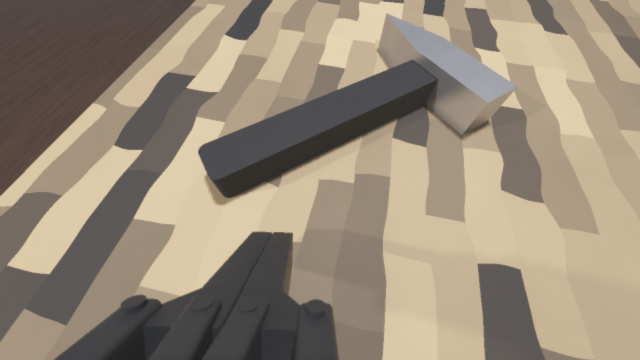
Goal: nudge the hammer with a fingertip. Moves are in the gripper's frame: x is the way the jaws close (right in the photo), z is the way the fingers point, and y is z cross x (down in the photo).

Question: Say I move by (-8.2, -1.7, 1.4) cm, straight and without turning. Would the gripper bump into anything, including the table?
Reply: No

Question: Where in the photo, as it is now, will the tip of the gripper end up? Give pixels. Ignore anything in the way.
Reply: (110, 199)
